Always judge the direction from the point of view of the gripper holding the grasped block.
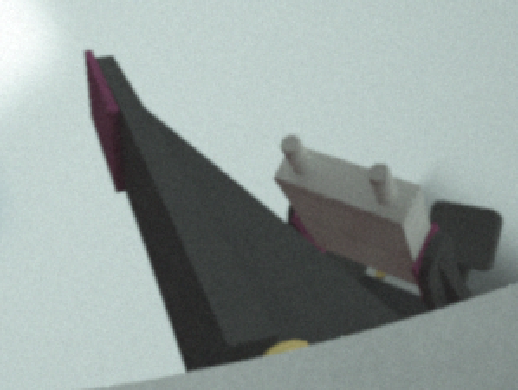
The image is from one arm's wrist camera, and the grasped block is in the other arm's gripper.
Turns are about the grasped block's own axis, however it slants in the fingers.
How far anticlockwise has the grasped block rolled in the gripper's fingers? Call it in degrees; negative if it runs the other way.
-1
